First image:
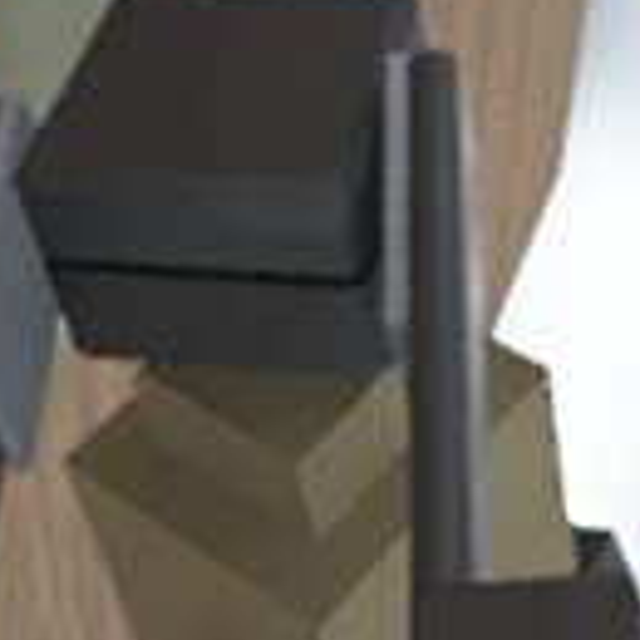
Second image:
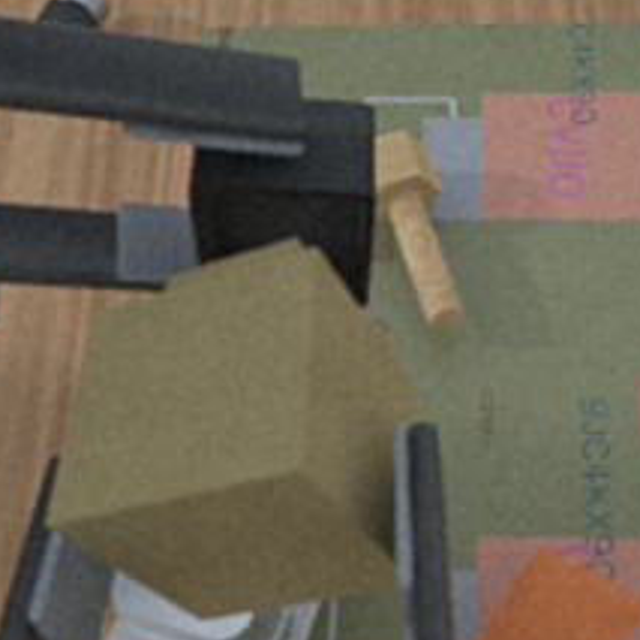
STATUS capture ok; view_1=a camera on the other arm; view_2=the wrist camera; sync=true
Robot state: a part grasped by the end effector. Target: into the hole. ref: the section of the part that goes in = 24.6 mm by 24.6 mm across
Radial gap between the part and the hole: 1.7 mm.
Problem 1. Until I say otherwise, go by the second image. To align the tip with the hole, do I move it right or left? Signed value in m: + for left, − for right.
-0.0023

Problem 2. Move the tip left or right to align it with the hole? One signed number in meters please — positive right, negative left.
0.0023

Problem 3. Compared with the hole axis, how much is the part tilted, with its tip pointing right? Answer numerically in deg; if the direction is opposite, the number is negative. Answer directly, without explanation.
1.8

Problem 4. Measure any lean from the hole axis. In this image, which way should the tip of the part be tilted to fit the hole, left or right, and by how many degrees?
Left, 1.8 degrees

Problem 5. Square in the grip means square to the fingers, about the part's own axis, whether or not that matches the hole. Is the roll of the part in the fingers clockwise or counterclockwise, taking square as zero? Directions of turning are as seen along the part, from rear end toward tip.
counterclockwise

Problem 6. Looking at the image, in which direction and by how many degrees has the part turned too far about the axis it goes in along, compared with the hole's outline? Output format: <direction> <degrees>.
counterclockwise 27.5

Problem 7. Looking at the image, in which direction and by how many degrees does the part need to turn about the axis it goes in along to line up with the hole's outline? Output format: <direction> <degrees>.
clockwise 27.5

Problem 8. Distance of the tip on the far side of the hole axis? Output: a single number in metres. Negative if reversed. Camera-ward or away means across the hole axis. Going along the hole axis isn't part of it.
-0.0010

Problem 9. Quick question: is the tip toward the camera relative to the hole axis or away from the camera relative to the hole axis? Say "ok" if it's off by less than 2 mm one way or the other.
ok

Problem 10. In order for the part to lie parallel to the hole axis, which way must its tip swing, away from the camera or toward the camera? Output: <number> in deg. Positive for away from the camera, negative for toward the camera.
-1.6
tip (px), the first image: [290, 342]
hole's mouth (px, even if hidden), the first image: [266, 248]
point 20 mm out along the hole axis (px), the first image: [297, 374]
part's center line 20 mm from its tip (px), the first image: [322, 462]
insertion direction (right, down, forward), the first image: [-0.08, -0.78, -0.62]
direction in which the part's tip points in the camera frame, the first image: [-0.10, -0.80, -0.60]
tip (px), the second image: [269, 300]
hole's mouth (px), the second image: [284, 252]
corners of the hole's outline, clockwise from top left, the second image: [197, 192], [365, 200], [359, 303], [212, 298]
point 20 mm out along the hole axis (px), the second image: [280, 342]
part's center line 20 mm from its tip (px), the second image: [259, 395]
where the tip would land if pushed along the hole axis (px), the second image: [272, 247]
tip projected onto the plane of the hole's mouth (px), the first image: [271, 264]

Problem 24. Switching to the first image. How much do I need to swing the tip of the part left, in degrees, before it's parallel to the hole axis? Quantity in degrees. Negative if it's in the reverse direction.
-0.8
